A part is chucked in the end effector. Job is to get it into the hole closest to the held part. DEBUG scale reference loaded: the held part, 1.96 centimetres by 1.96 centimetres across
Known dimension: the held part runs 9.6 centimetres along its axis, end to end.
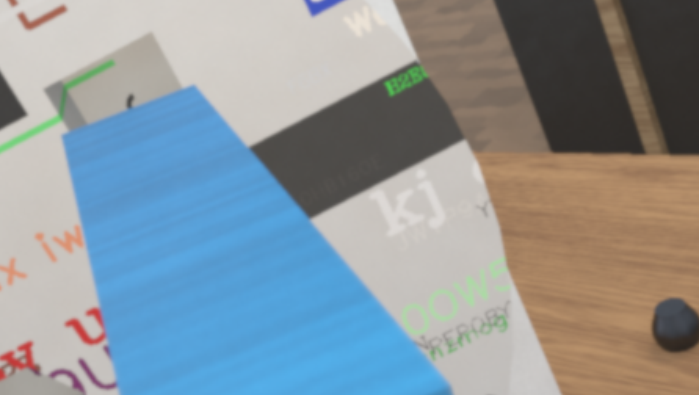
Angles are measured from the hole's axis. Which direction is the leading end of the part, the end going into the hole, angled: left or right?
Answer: left
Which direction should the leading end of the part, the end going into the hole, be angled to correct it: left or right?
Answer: right
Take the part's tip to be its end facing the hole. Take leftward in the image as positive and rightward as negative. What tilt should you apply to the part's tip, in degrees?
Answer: -6°
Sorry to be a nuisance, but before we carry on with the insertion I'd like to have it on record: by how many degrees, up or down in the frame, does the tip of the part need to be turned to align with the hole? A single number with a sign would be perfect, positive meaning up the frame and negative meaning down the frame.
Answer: +2°
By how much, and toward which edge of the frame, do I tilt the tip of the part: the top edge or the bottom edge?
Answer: 2° toward the top edge
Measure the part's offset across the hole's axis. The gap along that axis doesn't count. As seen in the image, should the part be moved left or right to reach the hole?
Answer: Left
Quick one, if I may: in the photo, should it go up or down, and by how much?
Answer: Up, 1 mm
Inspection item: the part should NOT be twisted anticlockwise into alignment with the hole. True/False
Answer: False
